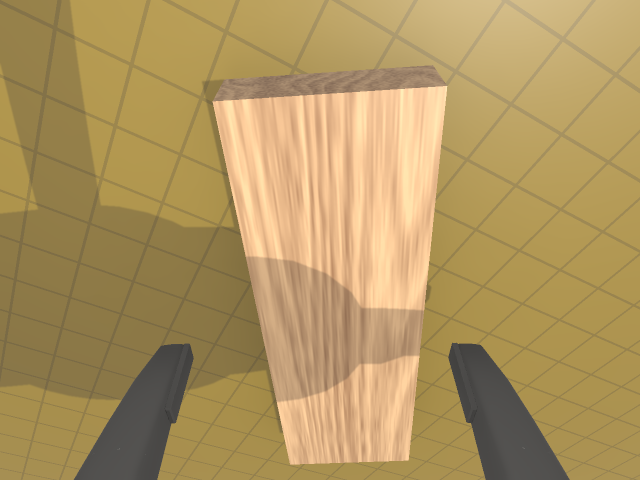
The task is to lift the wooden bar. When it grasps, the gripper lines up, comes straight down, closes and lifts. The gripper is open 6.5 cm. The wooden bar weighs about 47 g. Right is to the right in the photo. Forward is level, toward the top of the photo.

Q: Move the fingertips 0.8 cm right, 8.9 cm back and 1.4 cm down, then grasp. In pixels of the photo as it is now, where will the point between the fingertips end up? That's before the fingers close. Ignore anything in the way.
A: [340, 467]

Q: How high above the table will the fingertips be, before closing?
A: 0.8 cm

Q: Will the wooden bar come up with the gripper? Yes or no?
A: No
